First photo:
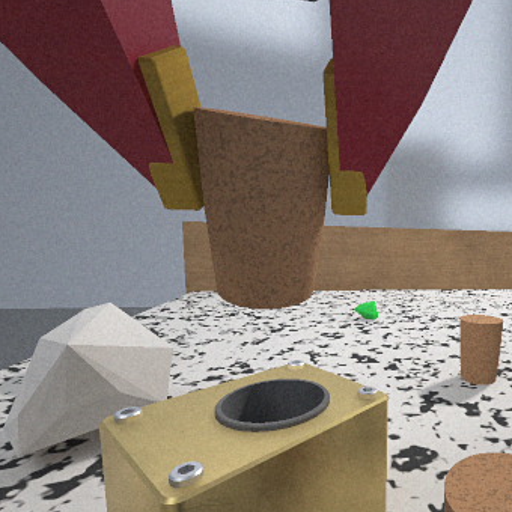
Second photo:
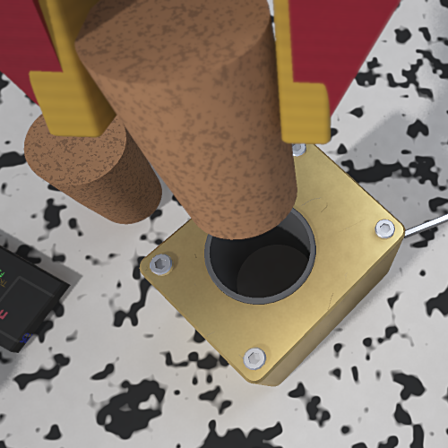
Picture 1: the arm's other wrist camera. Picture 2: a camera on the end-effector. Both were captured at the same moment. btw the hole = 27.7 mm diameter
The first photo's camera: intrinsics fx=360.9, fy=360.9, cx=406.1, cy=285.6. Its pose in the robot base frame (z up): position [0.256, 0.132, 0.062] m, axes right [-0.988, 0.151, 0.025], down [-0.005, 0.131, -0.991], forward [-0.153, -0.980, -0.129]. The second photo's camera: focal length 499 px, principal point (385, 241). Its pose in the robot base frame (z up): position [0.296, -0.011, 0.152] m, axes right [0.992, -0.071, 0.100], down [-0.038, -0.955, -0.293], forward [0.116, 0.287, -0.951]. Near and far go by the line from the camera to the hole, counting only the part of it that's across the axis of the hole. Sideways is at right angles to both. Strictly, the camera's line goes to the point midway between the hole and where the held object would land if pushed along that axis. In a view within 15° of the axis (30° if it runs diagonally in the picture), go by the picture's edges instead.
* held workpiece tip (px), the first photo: (267, 288)
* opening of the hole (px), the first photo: (275, 398)
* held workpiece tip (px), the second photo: (243, 194)
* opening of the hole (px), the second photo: (260, 249)
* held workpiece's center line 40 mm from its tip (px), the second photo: (177, 30)
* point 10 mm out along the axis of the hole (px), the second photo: (255, 238)
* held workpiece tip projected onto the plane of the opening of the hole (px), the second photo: (262, 238)
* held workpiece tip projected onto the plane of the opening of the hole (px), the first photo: (270, 403)
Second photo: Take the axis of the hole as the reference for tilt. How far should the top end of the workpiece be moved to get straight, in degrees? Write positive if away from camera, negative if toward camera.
-17°
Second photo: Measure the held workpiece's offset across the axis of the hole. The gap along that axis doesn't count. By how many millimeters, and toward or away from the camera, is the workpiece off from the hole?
2.6 mm away from the camera.
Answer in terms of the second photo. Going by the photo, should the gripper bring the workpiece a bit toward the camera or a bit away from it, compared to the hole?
A bit toward the camera, 2.6 mm.
